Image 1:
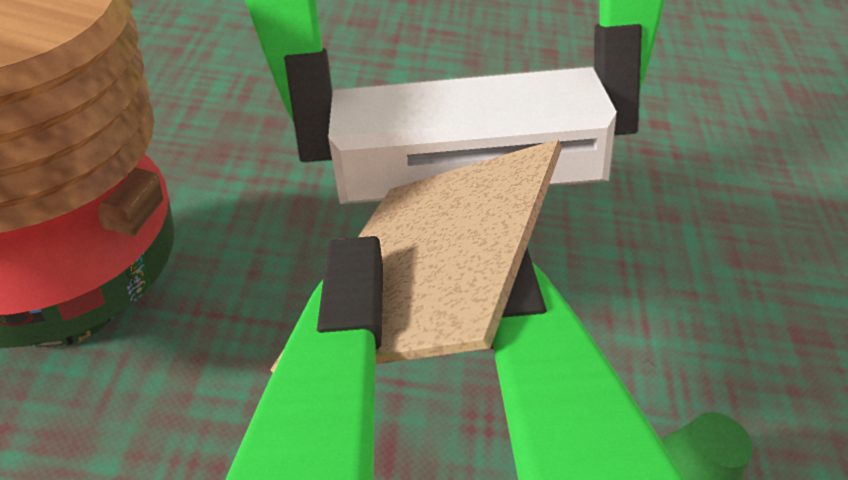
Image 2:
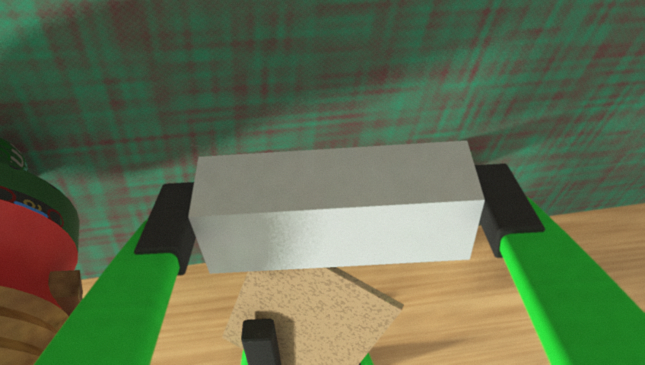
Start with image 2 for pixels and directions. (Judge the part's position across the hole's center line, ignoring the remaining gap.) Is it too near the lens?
Yes
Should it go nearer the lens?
No
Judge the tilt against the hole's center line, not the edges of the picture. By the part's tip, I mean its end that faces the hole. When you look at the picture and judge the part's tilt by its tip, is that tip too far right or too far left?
The tip is too far right.
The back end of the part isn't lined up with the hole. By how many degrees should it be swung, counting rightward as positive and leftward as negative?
+21.4°
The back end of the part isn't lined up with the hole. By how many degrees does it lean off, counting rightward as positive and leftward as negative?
-21.4°
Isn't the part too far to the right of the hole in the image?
No
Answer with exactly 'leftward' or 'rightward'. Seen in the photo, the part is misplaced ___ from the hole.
leftward
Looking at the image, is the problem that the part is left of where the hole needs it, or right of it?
It's left of it.
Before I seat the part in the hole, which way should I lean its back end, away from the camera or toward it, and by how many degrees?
Away from the camera, by 2.7 degrees.
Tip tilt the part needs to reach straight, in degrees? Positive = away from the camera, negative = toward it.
-2.7°
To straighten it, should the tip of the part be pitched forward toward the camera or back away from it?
The tip should be pitched forward toward the camera.
